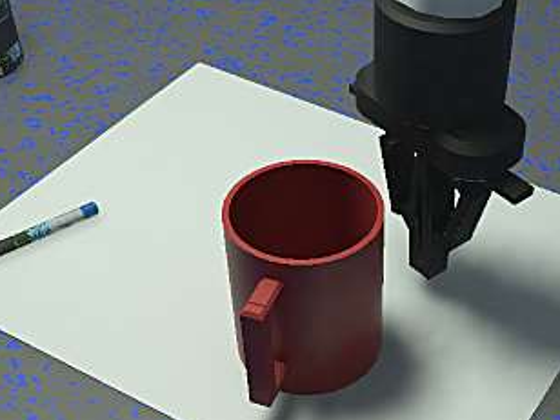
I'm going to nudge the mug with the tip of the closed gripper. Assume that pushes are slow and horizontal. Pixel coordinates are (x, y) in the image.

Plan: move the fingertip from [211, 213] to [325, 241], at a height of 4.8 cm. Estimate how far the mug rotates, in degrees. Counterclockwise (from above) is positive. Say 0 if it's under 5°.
-46
